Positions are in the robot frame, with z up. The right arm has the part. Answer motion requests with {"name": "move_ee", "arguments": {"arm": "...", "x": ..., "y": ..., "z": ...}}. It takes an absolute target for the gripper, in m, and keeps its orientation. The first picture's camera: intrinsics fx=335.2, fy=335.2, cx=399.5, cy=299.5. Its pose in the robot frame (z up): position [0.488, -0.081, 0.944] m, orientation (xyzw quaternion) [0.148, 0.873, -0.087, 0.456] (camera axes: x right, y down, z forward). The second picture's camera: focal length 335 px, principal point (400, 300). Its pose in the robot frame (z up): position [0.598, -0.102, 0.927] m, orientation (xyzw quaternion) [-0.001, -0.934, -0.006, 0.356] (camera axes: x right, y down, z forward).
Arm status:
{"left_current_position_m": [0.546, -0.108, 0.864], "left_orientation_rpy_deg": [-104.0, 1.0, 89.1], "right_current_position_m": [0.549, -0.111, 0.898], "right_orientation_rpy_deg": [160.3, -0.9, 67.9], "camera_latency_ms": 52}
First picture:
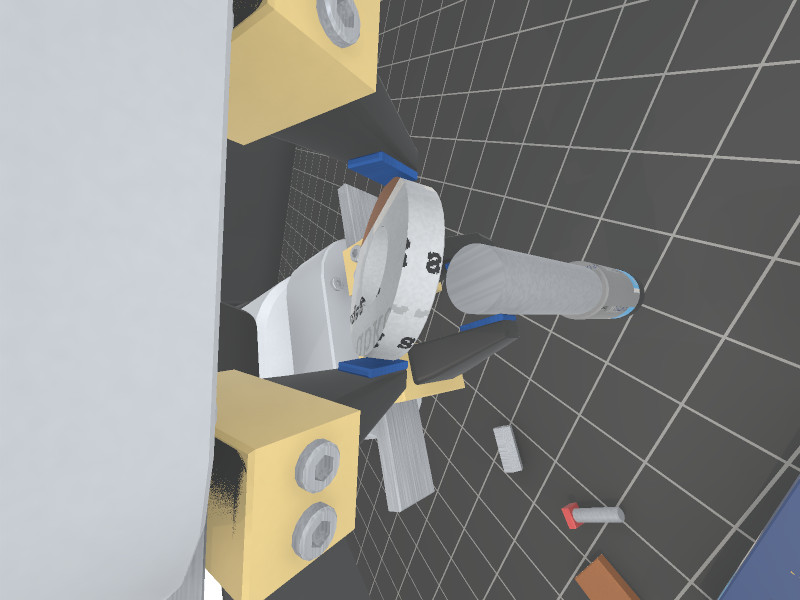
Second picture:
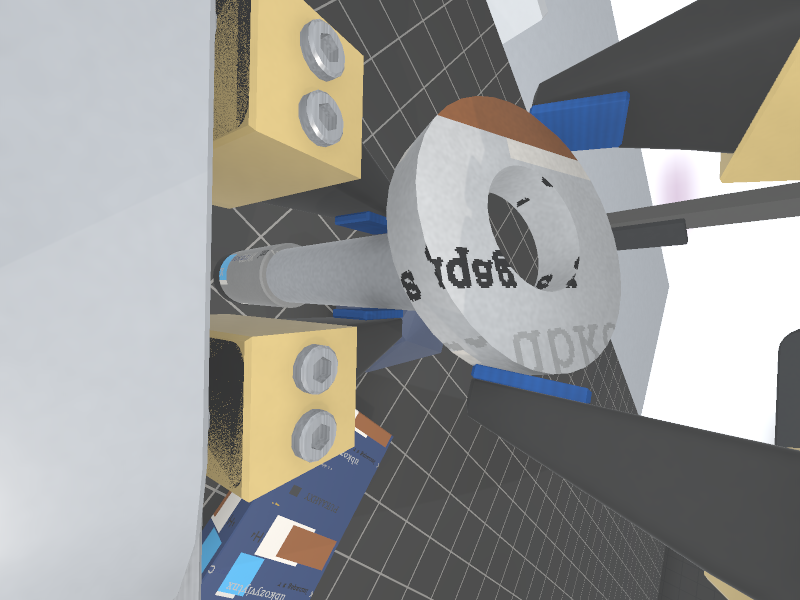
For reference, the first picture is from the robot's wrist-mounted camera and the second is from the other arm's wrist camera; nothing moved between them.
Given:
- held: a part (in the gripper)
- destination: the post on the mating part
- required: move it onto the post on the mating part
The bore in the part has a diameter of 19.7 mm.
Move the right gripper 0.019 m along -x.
{"name": "move_ee", "arguments": {"arm": "right", "x": 0.530, "y": -0.111, "z": 0.898}}
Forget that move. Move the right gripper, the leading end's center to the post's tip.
{"name": "move_ee", "arguments": {"arm": "right", "x": 0.544, "y": -0.108, "z": 0.880}}
